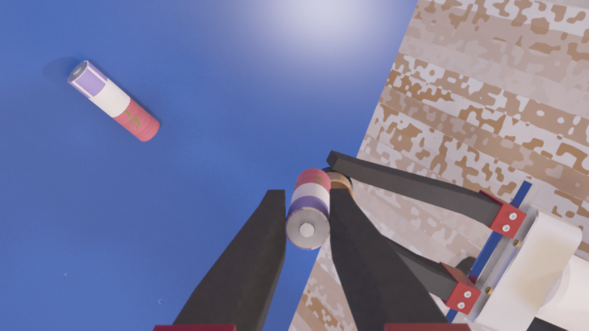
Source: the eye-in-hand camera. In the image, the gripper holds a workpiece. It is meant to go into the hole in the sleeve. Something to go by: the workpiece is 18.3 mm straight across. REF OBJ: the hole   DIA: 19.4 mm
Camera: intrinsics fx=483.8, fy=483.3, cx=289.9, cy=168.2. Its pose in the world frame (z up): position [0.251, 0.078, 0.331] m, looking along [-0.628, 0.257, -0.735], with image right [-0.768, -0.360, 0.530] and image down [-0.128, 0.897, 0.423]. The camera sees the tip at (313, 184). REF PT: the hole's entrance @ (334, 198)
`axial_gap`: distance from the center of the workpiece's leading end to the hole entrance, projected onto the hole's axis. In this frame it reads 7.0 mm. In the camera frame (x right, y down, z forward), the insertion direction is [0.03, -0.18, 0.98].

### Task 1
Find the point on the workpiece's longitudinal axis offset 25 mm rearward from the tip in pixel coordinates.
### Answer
(311, 198)

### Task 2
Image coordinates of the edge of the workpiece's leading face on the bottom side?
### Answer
(313, 201)

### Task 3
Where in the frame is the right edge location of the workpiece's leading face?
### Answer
(330, 185)

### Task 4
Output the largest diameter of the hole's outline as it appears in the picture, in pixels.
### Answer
35

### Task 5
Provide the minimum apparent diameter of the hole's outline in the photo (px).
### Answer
34

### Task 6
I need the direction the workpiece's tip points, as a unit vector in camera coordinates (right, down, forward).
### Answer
[0.09, -0.24, 0.97]

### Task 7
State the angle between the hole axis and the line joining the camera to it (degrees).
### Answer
14

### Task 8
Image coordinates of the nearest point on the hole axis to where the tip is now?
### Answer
(335, 201)

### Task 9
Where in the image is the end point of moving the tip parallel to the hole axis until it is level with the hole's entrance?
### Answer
(313, 181)

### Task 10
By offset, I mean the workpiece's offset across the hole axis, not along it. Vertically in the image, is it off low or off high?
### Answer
High

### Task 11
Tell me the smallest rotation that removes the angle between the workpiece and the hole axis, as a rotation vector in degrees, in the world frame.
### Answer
[3, -1, -3]

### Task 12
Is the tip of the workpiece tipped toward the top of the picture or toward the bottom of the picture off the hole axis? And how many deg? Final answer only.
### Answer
4° up

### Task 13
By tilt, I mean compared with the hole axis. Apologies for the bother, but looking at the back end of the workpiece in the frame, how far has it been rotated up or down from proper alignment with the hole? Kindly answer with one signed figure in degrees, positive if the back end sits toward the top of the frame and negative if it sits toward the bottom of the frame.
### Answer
-4°

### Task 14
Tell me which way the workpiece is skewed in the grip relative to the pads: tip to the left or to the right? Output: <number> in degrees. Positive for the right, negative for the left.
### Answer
+3

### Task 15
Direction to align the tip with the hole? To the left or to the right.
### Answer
right
